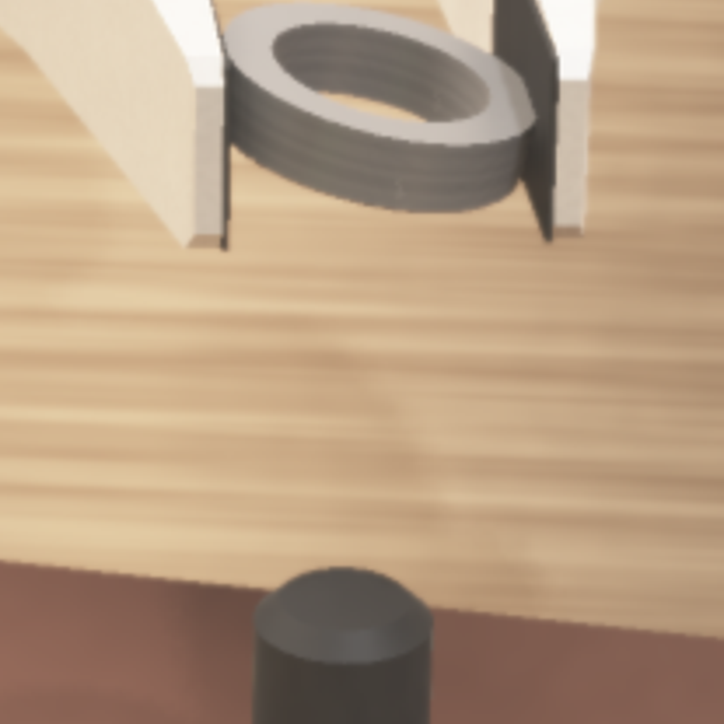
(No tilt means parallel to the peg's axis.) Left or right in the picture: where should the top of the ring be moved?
Left
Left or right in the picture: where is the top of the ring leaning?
Right
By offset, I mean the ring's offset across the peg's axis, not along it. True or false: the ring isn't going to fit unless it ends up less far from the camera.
False
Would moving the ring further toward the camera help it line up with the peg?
No
